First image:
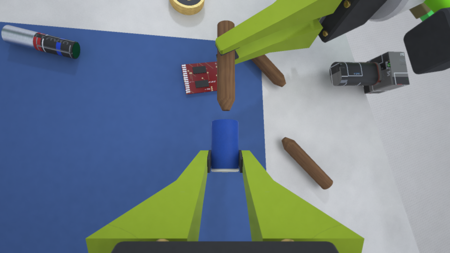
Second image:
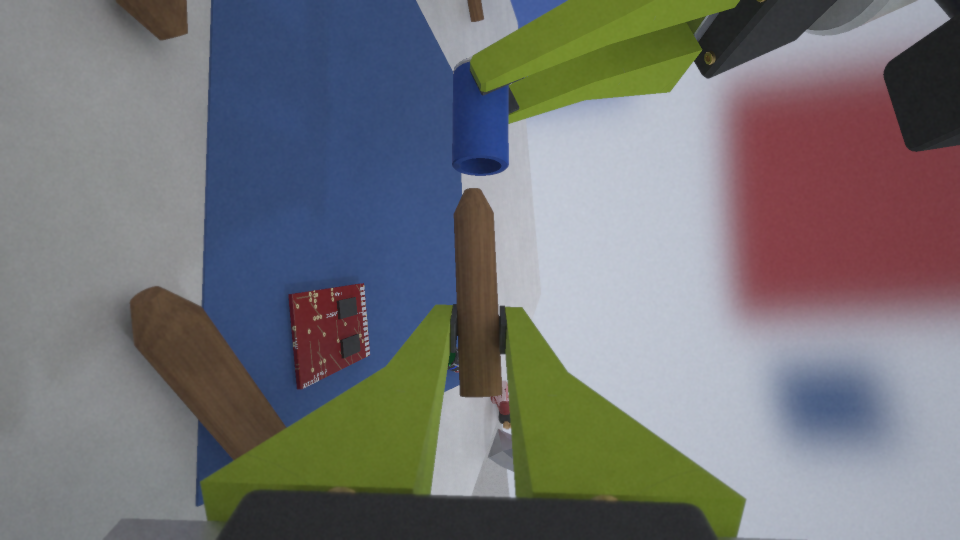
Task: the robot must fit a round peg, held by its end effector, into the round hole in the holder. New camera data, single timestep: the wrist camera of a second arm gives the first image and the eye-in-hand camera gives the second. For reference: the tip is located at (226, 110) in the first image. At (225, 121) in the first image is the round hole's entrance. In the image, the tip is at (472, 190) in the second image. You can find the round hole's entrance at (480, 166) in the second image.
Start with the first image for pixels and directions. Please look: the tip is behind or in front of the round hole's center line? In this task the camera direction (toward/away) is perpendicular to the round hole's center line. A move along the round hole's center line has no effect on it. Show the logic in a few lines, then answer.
The first image: tip at (226, 110), round hole at (225, 121)
The second image: tip at (472, 190), round hole at (480, 166)
Let g be the gap along the axis, d the offset away from the first image's camera, and s the offset to the right in the first image
s ≈ 0.7 mm
In the first image it looks 8.2 mm out along the axis: 0.98 g - 0.18 d = 8.2
In the second image it looks -2.5 mm across the axis (right is positive): -1.0 d + 0.01 s = -2.5
Solving: g = 8.8 mm, d = 2.5 mm
=> Behind
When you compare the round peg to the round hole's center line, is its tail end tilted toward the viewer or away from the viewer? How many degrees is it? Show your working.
Tip at (226, 110)
50 mm back along its center line: (225, 45)
If it were straight, that would be at (225, 46)
The difference has a component of 1.5 px toward the viewer
At about 0.69 px/mm, that's 1.5 / 0.69 = 2.2 mm
Its tail end leans asin(2.2 / 50) = 3° that way, so its tip points away from the viewer
=> Toward, 3°
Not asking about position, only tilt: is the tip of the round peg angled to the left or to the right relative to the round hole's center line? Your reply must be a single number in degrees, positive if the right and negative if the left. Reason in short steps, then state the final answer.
Tip at (226, 110)
50 mm back along its center line: (225, 45)
If it were straight, that would be at (225, 46)
The difference has a component of 0.0 px to the right
At about 1.32 px/mm, that's 0.0 / 1.32 = 0.0 mm
Its tail end leans asin(0.0 / 50) = 0° that way
=> 0
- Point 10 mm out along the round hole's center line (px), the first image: (225, 107)
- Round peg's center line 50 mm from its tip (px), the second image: (479, 343)
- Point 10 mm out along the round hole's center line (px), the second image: (480, 194)
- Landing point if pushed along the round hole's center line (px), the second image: (472, 165)
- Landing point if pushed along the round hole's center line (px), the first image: (226, 122)
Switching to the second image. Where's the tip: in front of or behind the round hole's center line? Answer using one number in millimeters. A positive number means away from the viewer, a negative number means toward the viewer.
-0.7
